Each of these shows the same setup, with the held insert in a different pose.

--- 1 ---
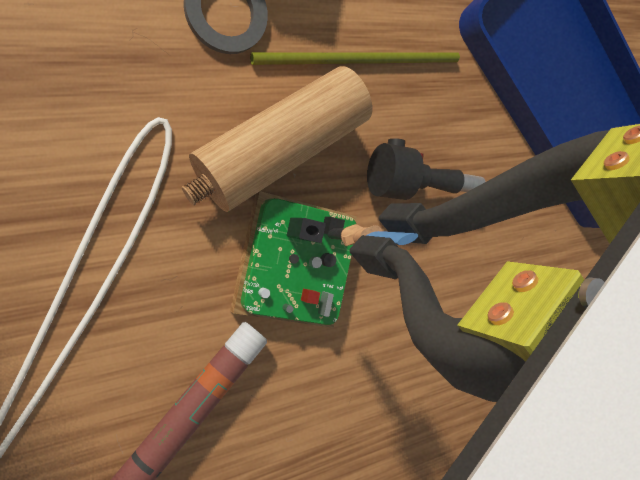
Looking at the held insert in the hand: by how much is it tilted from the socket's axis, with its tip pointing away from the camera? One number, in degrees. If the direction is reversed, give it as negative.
-2
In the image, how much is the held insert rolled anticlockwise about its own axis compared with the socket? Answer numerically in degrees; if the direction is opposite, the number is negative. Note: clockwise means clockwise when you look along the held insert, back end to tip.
+30
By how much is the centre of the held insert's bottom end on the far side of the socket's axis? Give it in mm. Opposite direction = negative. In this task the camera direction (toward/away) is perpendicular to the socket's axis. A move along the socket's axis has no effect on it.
-1.4
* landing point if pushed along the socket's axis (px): (309, 231)

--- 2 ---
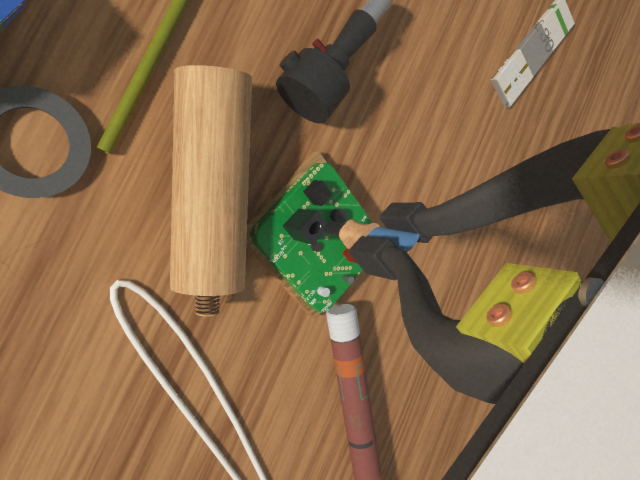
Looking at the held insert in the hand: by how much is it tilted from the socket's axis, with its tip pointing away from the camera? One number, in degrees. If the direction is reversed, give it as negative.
0
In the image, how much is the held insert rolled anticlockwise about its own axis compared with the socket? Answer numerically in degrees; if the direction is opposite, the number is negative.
0
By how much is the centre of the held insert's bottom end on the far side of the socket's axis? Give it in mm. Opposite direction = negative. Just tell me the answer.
+0.2
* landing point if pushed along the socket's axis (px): (316, 224)
